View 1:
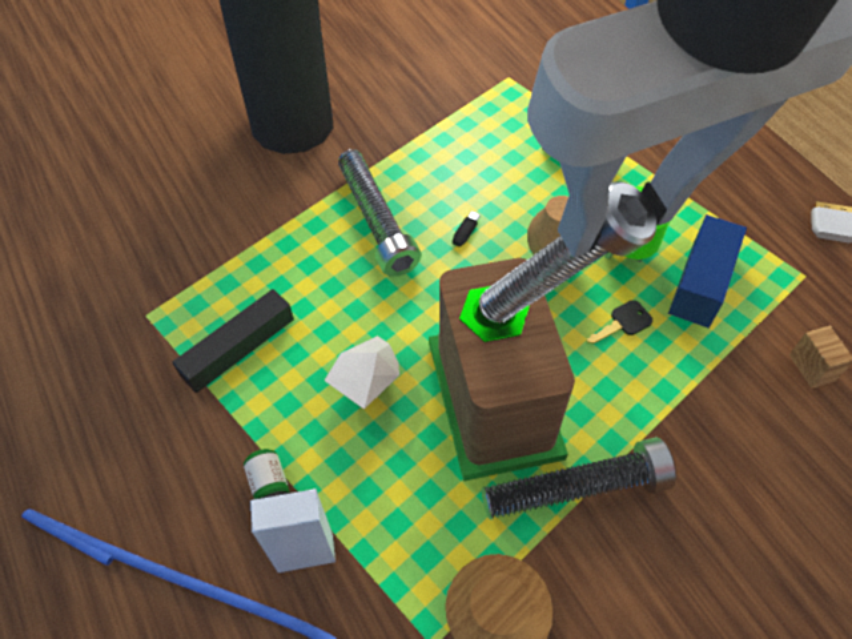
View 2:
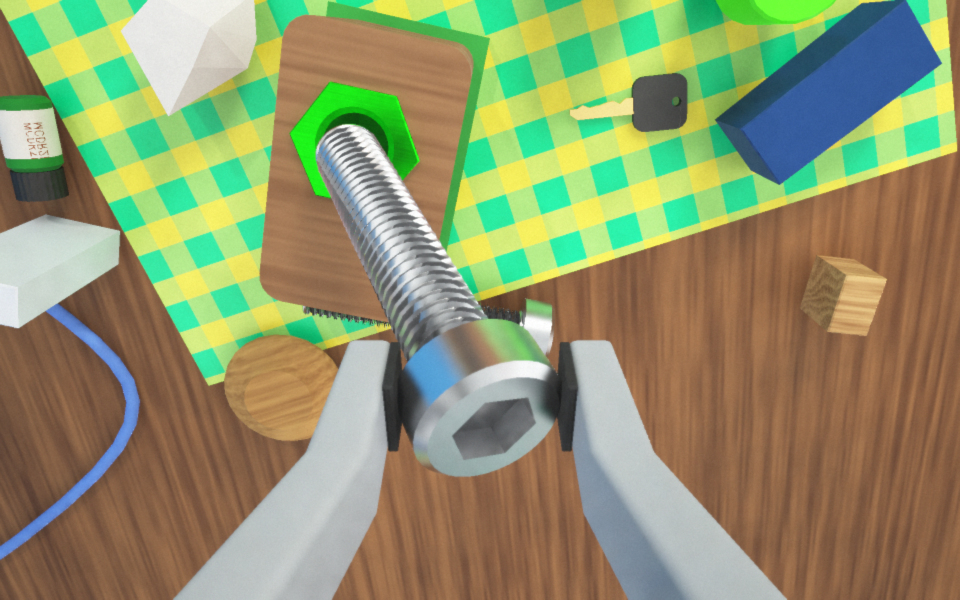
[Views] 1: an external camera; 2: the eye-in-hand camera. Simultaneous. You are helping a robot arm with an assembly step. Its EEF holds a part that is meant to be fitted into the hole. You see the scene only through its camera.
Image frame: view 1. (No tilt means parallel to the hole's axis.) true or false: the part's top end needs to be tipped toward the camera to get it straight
false
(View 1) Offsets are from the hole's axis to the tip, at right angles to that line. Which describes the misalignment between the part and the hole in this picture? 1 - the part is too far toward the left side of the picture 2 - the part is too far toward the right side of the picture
1
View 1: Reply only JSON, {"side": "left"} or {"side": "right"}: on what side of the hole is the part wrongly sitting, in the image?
{"side": "left"}
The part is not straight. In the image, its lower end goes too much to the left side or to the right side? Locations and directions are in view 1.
left
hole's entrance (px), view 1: (494, 311)
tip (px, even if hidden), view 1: (493, 306)
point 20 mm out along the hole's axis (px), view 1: (496, 290)
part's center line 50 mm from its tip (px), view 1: (548, 268)
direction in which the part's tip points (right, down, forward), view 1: [-0.47, 0.36, 0.80]
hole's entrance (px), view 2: (354, 147)
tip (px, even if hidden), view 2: (347, 153)
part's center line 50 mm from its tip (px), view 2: (397, 246)
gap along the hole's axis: 6.5 mm
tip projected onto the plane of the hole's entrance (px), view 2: (350, 149)
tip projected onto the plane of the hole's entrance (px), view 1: (493, 313)
